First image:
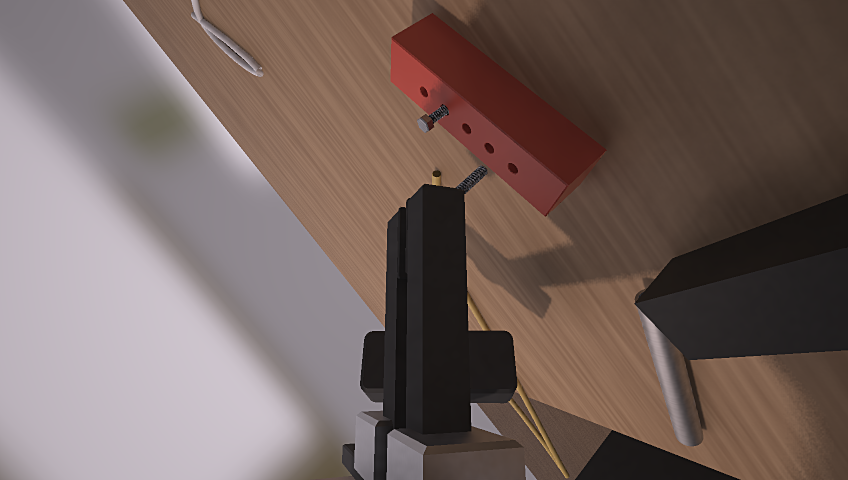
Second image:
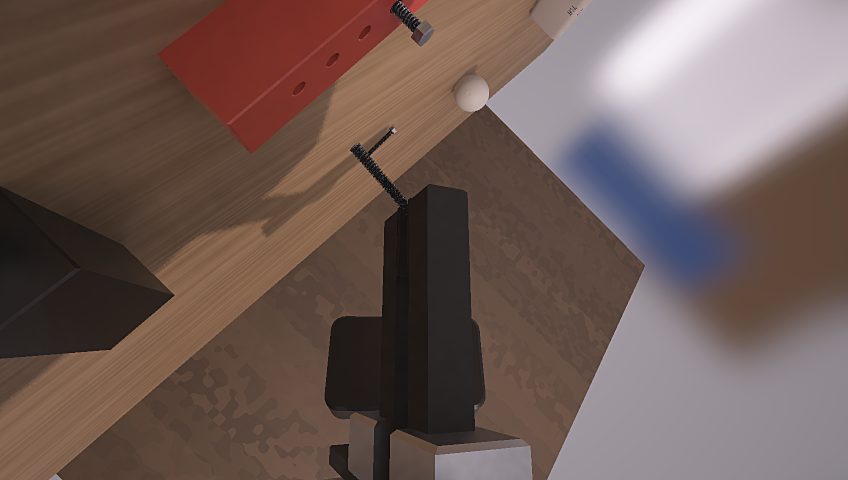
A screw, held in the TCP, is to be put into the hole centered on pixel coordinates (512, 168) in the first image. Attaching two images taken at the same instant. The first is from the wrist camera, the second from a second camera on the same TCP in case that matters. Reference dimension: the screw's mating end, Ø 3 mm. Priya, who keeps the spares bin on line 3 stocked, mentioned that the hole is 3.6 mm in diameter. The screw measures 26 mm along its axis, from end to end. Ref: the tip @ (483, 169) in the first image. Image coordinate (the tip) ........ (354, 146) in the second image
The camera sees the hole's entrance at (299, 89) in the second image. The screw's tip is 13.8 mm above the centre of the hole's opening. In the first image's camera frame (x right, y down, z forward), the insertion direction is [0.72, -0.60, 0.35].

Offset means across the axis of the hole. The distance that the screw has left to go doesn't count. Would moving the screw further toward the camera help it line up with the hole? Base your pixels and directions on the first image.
No
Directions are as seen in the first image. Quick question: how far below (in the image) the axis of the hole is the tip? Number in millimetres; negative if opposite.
-4.8
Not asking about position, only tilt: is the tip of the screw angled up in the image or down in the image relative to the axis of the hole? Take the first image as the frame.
up
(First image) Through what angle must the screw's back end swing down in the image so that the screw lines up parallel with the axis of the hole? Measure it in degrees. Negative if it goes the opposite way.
-2.6
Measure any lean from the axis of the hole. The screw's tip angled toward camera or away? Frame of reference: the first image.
away
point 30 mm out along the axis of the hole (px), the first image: (440, 229)
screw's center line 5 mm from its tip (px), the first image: (471, 180)
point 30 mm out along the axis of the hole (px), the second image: (403, 192)
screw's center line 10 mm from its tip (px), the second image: (382, 179)
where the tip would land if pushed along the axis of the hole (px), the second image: (311, 103)
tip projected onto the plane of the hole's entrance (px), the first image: (517, 142)
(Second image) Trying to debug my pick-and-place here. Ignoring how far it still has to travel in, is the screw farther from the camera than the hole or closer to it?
Farther
